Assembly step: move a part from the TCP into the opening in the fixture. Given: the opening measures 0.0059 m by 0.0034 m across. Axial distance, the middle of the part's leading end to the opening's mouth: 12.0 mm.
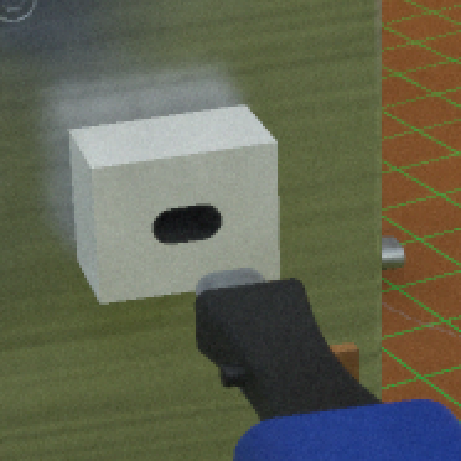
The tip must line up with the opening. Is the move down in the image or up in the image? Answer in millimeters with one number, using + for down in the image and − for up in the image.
+0.2
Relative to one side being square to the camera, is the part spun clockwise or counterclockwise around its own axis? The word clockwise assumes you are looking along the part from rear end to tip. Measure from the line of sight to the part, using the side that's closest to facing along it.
Clockwise
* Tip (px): (229, 285)
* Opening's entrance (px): (187, 224)
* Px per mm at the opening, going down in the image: 10.7
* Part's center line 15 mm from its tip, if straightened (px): (291, 378)
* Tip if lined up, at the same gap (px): (229, 287)
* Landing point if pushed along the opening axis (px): (186, 222)
